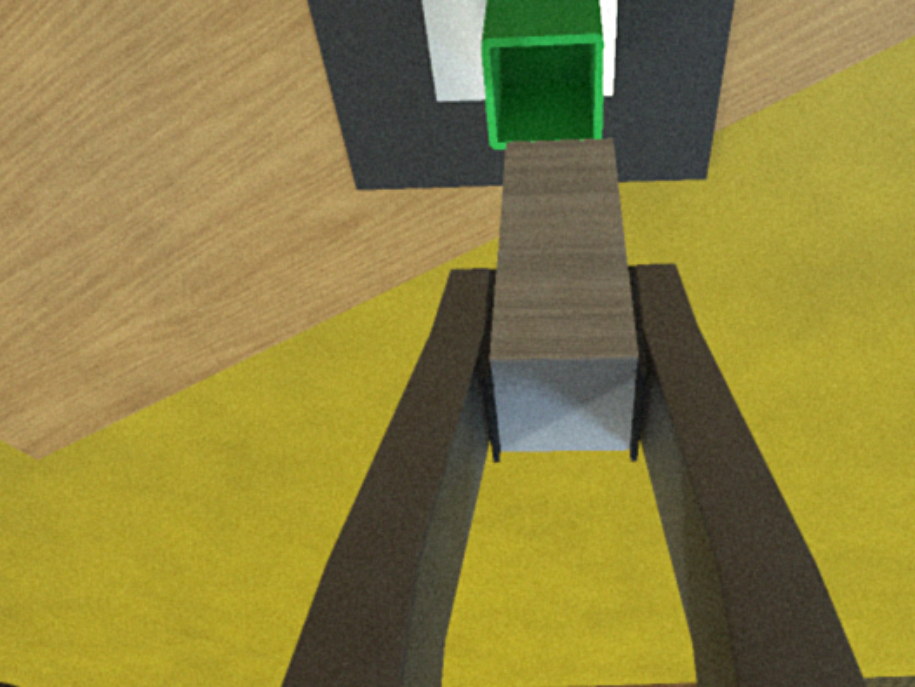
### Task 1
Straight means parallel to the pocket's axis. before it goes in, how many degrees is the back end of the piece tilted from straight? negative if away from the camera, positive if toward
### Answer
+3°
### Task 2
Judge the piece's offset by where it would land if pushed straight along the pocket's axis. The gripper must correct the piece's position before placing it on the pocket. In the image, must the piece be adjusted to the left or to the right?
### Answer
To the left
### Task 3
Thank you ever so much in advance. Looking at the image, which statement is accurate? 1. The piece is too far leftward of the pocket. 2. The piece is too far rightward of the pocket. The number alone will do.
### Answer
2
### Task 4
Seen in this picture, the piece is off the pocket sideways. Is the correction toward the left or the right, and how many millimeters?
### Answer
Toward the left, 3.8 mm
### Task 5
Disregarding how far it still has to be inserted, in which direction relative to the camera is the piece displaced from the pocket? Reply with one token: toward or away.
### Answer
away
